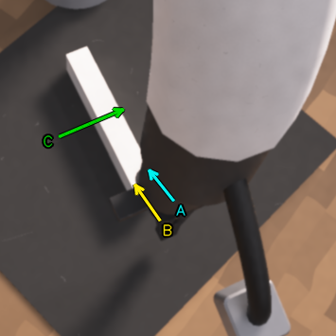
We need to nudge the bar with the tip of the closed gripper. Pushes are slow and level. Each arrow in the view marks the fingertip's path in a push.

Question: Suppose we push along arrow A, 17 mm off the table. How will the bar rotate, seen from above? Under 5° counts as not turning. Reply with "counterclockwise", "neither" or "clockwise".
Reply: neither
